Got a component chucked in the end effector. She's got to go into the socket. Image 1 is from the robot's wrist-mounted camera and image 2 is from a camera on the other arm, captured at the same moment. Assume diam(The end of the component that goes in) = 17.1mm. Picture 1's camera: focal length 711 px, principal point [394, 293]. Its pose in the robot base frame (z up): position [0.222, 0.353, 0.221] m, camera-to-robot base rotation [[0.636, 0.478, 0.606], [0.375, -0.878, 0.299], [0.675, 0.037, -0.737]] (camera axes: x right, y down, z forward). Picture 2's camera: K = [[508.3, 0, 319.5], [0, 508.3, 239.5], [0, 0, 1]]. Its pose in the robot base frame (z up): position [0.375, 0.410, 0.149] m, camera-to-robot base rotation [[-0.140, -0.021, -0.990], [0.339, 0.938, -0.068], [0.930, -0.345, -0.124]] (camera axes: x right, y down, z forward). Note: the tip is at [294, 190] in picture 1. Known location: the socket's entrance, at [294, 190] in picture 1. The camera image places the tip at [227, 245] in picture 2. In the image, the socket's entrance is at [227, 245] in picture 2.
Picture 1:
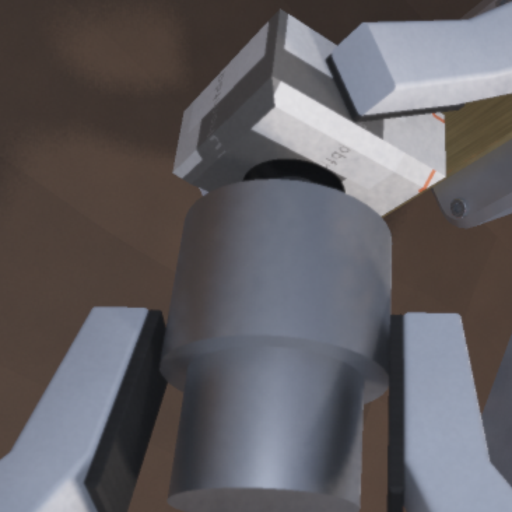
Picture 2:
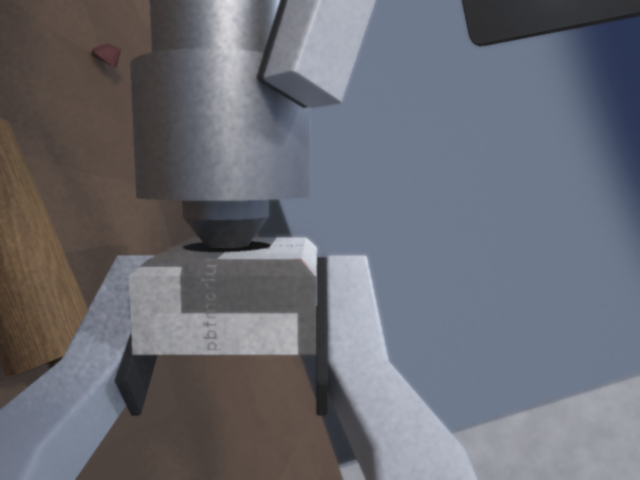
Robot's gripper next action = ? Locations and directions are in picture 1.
It's lined up and straight, so push it straight in.
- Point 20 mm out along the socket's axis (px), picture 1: [284, 294]
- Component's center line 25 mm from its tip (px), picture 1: [282, 323]
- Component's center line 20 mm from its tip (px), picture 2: [224, 144]
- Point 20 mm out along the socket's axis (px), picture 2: [224, 145]
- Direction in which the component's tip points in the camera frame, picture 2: [0.00, 0.99, 0.13]
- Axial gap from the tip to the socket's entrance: 0.2 mm
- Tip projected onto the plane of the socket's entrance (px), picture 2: [227, 245]
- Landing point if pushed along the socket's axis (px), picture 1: [294, 190]
